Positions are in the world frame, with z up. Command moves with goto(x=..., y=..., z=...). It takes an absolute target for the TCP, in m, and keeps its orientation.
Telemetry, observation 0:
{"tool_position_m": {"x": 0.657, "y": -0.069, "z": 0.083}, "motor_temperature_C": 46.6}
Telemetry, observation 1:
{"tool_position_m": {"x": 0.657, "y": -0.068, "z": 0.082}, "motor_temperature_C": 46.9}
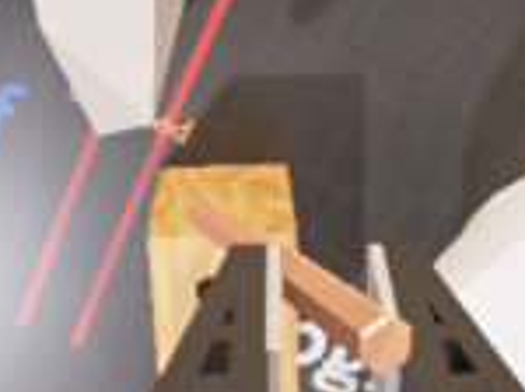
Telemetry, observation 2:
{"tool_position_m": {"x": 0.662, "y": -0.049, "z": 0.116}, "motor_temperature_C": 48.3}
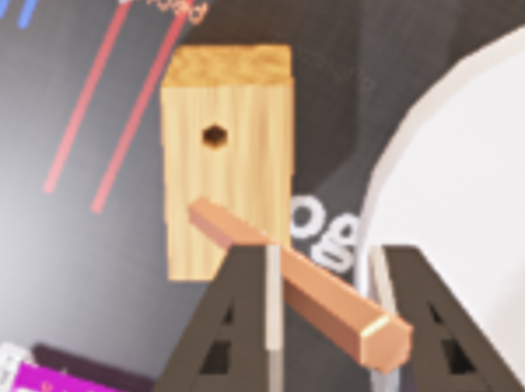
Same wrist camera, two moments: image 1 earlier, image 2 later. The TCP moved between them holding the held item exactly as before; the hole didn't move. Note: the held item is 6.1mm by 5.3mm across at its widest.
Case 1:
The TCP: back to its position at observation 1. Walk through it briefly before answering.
Now at {"x": 0.662, "y": -0.049, "z": 0.116}
Move by {"x": -0.005, "y": -0.019, "z": -0.034}
x: 0.662 - 0.005 = 0.657
y: -0.049 - 0.019 = -0.068
z: 0.116 - 0.034 = 0.082
Answer: goto(x=0.657, y=-0.068, z=0.082)

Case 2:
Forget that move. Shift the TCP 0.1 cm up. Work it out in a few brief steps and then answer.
Now at {"x": 0.662, "y": -0.049, "z": 0.116}
Move by {"x": 0.000, "y": 0.000, "z": 0.001}
x: 0.662 + 0.000 = 0.662
y: -0.049 + 0.000 = -0.049
z: 0.116 + 0.001 = 0.117
Answer: goto(x=0.662, y=-0.049, z=0.117)
